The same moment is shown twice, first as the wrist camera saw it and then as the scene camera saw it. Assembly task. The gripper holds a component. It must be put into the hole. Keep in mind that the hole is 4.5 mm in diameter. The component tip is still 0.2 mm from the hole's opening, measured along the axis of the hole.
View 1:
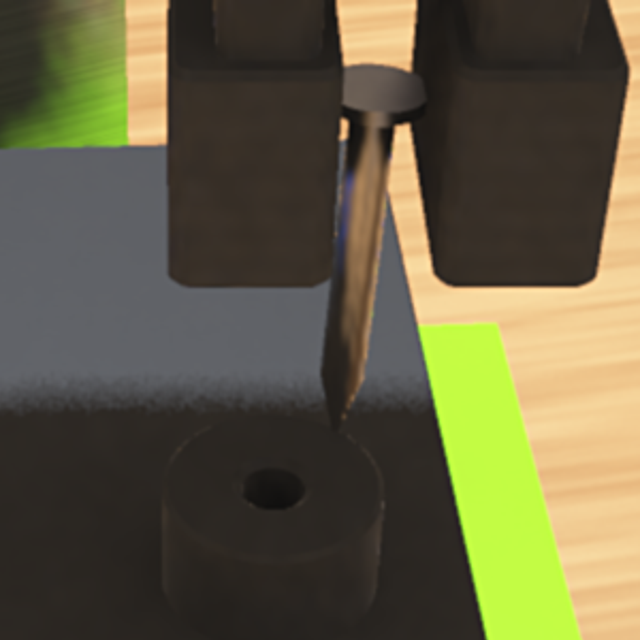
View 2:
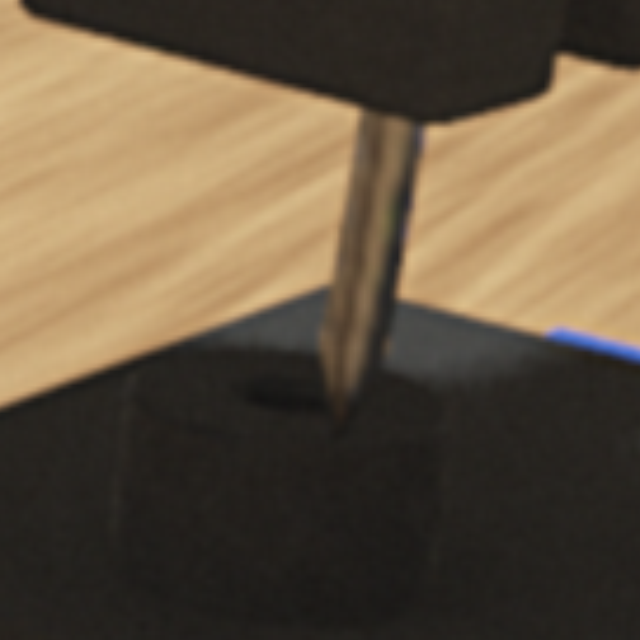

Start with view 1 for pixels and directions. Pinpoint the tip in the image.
(335, 429)
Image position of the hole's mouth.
(273, 482)
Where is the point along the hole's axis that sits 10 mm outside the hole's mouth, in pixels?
(278, 369)
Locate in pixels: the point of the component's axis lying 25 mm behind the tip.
(373, 108)
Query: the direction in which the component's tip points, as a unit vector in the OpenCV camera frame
[-0.05, 0.77, 0.64]
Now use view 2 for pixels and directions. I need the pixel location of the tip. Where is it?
(337, 440)
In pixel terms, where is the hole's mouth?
(290, 394)
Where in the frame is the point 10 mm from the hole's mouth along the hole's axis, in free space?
(315, 192)
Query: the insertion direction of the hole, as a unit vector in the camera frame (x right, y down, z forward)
[-0.07, 0.95, 0.31]
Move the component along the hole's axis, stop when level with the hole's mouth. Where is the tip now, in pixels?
(337, 443)
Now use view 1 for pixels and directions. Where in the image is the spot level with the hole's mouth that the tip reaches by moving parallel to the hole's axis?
(335, 431)
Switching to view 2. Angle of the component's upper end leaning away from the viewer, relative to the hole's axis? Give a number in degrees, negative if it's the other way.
-5
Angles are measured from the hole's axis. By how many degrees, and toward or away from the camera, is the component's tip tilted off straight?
5 degrees, away from the camera.
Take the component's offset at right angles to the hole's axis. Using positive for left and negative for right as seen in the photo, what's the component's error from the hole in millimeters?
-2.4 mm
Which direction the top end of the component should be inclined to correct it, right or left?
It should be inclined to the left.
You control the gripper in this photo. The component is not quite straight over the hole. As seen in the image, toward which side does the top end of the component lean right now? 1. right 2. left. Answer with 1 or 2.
1
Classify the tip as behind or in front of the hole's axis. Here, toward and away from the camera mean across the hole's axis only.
In front
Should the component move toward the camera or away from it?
away
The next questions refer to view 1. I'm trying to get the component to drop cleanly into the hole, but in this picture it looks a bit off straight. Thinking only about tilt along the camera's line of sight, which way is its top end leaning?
Away from the camera
